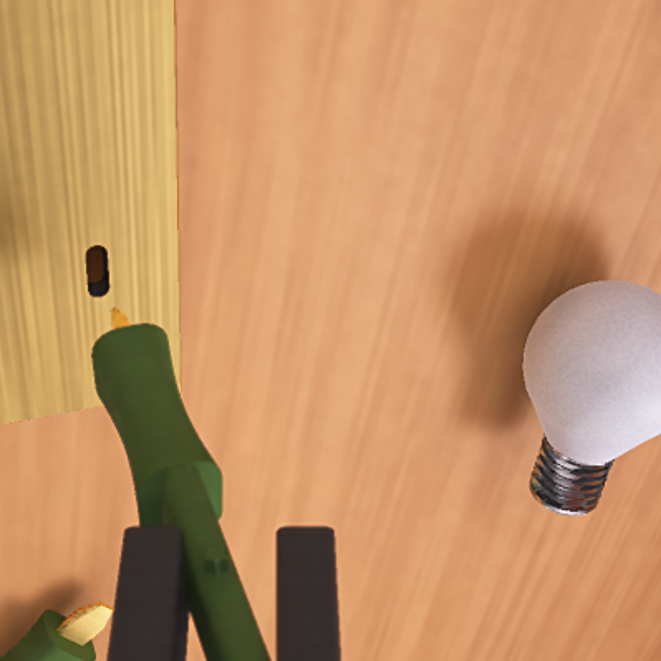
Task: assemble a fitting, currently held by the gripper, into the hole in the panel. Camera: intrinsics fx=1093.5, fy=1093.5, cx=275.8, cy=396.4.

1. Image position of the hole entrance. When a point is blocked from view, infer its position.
(97, 271)

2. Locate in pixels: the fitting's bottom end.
(114, 317)

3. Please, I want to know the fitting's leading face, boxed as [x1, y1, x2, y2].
[110, 307, 119, 327]

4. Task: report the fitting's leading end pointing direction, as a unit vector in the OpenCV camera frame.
[-0.32, -0.69, 0.65]

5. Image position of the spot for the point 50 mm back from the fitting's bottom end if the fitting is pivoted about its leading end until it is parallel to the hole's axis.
(202, 533)

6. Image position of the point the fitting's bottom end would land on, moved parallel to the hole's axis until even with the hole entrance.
(97, 273)

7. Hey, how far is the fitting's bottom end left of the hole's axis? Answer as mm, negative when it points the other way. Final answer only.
0.2

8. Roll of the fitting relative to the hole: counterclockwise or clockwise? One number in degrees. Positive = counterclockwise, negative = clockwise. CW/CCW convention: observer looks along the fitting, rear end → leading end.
3

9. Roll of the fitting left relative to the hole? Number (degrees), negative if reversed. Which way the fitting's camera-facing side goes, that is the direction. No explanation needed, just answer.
3

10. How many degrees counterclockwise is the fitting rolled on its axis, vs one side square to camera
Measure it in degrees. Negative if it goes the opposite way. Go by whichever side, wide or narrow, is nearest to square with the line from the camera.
-10

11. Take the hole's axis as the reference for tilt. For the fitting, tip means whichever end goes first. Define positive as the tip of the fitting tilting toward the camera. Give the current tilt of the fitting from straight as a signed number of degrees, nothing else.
5

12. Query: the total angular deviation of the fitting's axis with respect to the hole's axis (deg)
6°
